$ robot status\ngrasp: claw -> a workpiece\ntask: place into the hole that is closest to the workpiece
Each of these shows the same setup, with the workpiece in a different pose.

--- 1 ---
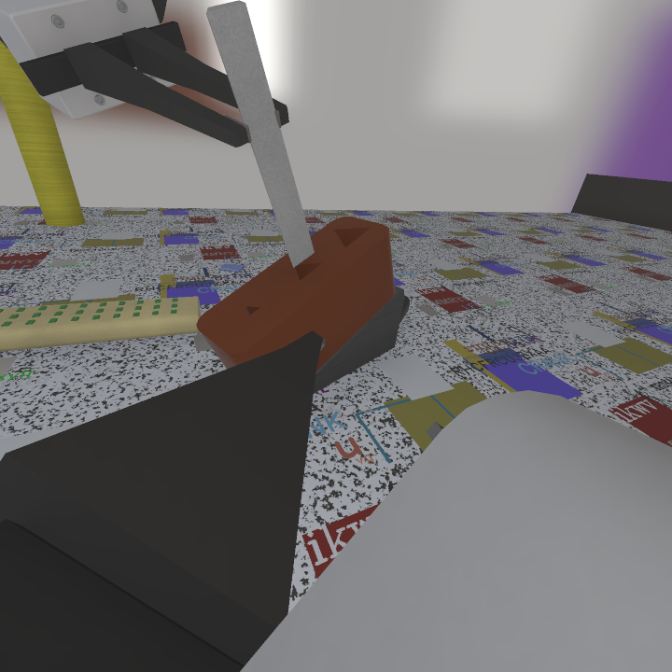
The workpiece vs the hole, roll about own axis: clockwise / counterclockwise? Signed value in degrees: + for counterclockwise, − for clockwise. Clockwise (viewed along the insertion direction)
0

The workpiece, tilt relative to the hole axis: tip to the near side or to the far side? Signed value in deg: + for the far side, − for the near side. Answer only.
-1

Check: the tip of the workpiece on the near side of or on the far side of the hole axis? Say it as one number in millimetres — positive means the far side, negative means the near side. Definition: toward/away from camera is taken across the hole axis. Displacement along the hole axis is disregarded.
+2.4

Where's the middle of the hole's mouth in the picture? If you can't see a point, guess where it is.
[305, 269]

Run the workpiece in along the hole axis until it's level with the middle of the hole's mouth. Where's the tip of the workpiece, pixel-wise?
[301, 267]

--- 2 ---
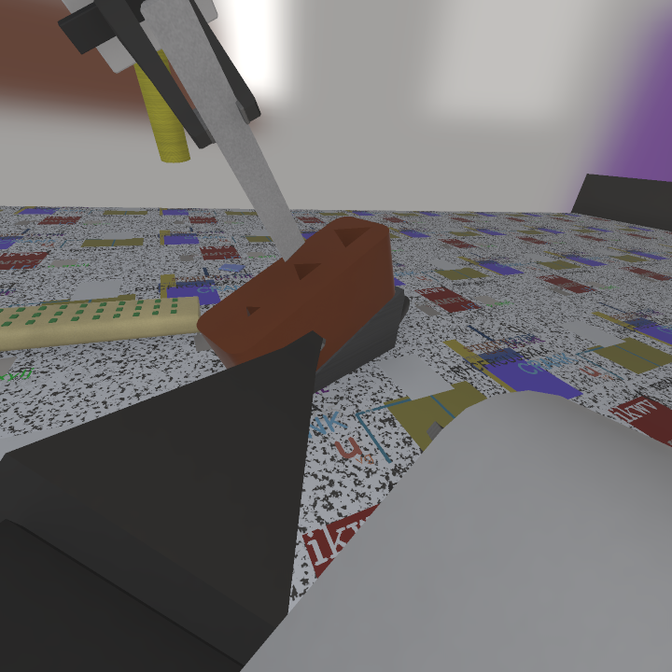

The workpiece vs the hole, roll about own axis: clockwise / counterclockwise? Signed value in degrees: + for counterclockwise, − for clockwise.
0

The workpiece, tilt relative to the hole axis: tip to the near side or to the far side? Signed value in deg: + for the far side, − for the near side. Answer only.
+6

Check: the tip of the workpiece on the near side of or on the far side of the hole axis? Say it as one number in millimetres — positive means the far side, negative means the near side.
+2.1

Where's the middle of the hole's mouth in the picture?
[305, 269]

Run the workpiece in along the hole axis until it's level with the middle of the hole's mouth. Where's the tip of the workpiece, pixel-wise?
[296, 269]

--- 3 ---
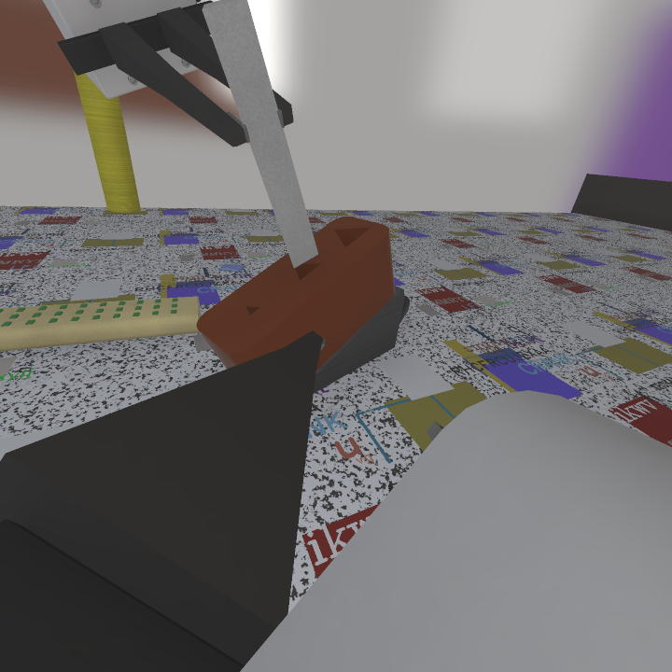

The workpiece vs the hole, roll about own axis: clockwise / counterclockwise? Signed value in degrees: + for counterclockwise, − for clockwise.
-11

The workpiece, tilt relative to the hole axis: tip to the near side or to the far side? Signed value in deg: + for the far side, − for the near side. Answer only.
0

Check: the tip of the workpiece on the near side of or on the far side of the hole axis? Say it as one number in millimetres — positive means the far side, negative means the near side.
-0.3

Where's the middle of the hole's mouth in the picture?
[305, 269]

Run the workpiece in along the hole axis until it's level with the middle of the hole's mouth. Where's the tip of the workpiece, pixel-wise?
[305, 269]

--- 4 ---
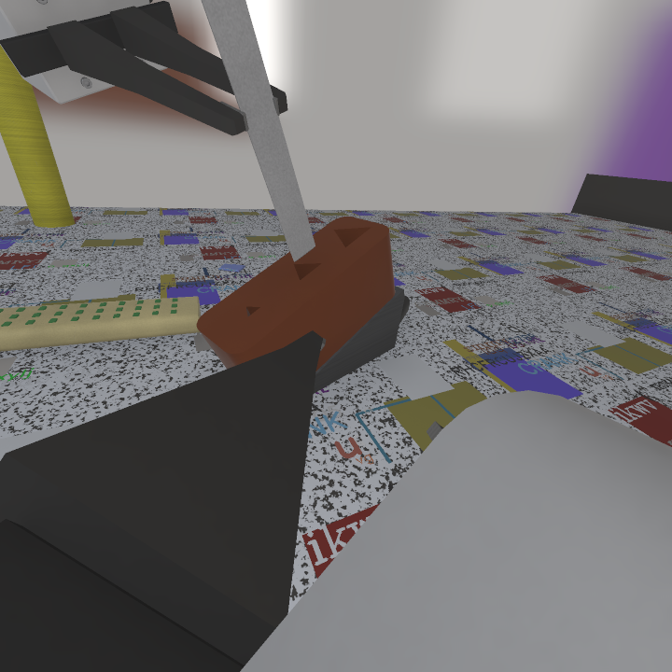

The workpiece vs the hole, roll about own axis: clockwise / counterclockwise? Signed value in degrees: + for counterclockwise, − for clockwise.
0

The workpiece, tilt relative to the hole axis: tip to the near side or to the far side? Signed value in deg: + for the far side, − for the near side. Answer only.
0

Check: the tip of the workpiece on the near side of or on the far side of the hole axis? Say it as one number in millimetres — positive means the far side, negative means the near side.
0.0

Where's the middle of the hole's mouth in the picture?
[305, 269]

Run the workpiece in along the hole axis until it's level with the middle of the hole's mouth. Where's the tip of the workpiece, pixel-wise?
[305, 269]

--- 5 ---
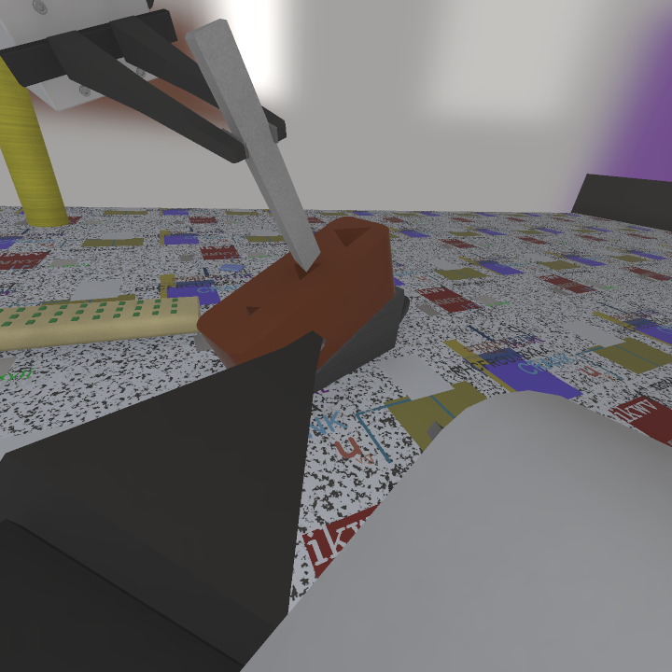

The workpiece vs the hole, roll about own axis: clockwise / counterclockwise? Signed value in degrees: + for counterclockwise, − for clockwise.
+13

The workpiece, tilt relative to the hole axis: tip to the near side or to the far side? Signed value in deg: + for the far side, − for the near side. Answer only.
+4

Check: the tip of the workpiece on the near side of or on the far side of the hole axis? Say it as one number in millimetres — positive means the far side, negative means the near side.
+1.7

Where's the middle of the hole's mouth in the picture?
[305, 269]

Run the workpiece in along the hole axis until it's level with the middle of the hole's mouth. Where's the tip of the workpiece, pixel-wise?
[308, 266]

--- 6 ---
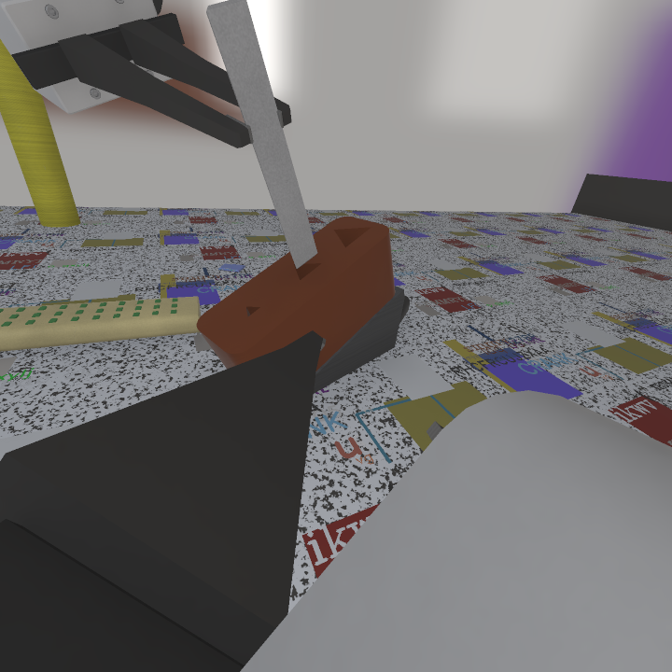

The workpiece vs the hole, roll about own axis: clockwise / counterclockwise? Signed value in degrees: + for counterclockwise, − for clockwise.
0

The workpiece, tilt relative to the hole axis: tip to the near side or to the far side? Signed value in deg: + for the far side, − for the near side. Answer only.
0

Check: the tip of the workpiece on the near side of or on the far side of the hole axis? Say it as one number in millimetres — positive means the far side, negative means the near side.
0.0

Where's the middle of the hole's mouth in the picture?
[305, 269]

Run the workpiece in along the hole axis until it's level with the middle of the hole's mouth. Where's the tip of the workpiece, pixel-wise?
[305, 269]

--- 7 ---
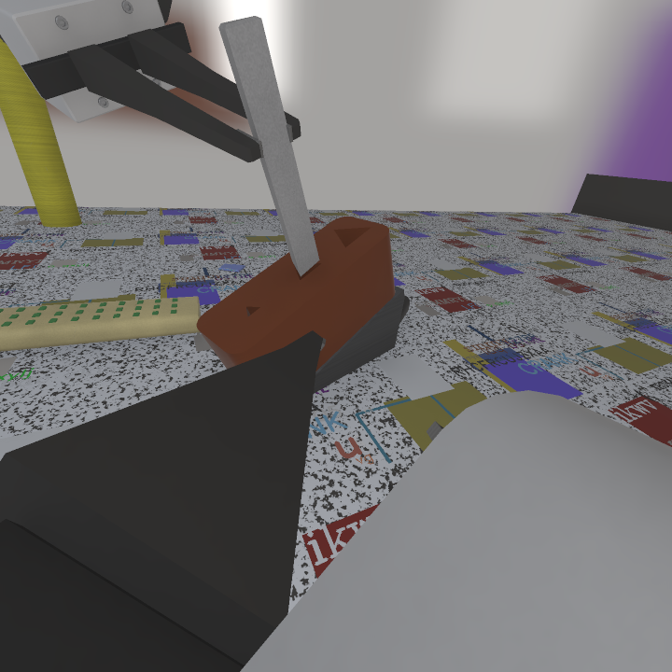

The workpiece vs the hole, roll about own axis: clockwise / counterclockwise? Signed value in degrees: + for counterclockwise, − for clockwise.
+4

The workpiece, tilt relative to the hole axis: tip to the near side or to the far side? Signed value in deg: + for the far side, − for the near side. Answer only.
+3

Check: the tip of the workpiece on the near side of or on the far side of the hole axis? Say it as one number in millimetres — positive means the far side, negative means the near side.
0.0

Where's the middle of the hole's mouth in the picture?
[305, 269]

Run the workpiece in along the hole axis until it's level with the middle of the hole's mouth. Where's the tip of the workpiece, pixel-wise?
[305, 269]

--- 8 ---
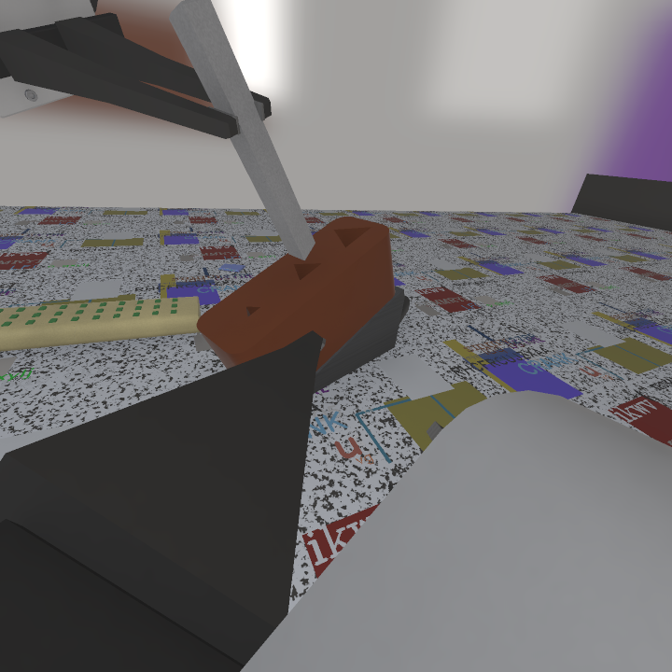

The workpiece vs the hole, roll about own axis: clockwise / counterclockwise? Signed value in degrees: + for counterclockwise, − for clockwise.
+24

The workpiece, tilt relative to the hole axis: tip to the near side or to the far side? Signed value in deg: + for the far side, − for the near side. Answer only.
-3

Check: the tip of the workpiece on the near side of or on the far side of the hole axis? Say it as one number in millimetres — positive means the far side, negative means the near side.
+0.2

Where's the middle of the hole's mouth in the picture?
[305, 269]

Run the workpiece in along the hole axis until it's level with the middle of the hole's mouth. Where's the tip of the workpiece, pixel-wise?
[308, 268]
